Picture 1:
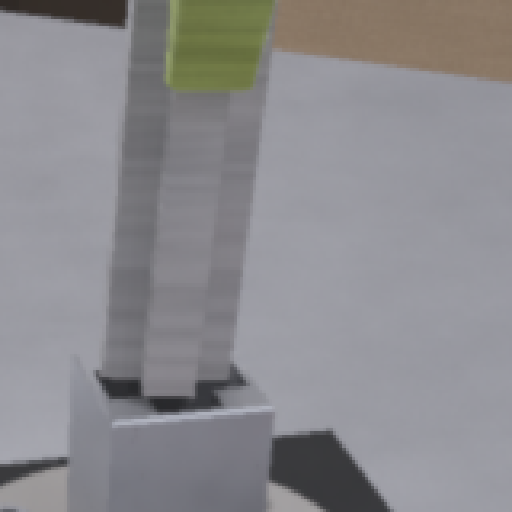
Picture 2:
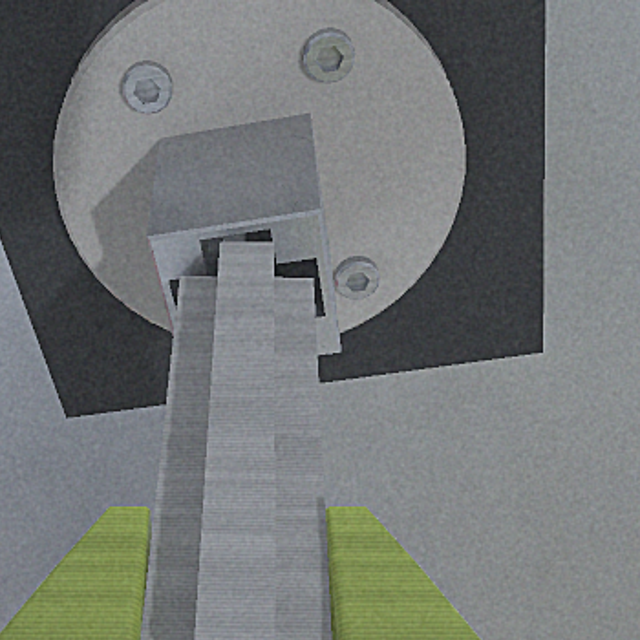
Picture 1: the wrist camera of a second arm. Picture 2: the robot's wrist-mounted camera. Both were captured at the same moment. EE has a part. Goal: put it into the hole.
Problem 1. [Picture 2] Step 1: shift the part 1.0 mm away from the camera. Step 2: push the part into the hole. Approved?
No. Tilt the part's rear end 2° toward the camera, pivoting on its leading end. Turn it 10° counterclockwise, as seen from its rear end. Then make that move, and push it straight in.

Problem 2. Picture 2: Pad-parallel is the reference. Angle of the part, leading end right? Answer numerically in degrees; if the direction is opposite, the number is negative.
+1

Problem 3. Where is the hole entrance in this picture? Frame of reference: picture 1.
(170, 378)

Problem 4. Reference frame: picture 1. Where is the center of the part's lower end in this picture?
(163, 367)

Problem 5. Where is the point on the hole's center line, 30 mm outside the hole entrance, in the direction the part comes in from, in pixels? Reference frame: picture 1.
(186, 125)

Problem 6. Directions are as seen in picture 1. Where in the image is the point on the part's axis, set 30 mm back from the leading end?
(190, 113)

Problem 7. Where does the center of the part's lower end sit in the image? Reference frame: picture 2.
(246, 298)

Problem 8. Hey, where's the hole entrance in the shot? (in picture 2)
(247, 298)

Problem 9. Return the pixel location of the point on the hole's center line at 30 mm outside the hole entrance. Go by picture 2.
(248, 475)

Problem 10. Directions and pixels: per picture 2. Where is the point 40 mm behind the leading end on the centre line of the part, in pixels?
(238, 571)

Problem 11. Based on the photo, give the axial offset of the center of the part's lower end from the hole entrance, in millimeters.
1.5 mm

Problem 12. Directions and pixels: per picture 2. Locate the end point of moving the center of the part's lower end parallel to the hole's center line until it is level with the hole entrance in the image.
(246, 291)

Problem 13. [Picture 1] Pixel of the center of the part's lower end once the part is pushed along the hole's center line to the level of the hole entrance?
(162, 379)
